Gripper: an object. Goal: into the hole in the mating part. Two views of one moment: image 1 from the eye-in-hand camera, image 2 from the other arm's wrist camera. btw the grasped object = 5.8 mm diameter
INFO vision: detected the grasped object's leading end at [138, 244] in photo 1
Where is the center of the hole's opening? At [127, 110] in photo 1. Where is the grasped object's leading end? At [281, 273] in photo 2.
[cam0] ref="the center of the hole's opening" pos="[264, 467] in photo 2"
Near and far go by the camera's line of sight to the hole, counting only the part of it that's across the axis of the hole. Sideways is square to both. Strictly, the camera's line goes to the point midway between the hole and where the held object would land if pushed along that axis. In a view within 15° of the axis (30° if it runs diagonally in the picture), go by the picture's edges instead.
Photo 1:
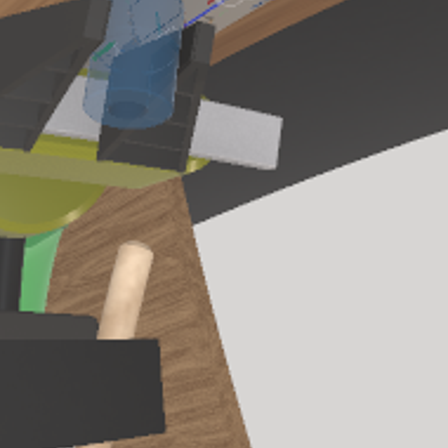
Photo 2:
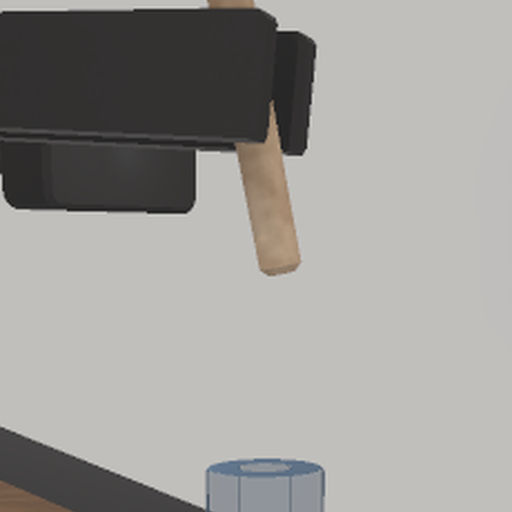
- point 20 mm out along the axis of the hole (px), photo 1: [117, 217]
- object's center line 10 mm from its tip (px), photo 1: [122, 304]
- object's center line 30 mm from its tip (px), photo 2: [237, 34]
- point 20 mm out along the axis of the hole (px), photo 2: [264, 318]
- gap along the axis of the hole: 25.9 mm
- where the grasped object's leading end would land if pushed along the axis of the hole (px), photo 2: [282, 461]
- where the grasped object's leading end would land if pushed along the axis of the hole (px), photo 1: [150, 100]

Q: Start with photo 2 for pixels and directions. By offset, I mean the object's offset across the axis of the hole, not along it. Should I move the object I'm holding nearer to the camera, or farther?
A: I should move it nearer.

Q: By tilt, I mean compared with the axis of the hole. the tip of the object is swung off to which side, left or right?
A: right

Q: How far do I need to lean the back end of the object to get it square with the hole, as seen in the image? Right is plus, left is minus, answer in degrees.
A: 11°

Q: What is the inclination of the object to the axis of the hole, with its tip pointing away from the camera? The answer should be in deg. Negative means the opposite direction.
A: 5

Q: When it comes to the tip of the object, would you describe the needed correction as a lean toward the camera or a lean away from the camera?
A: Toward

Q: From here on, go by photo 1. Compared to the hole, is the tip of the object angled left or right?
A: Right.
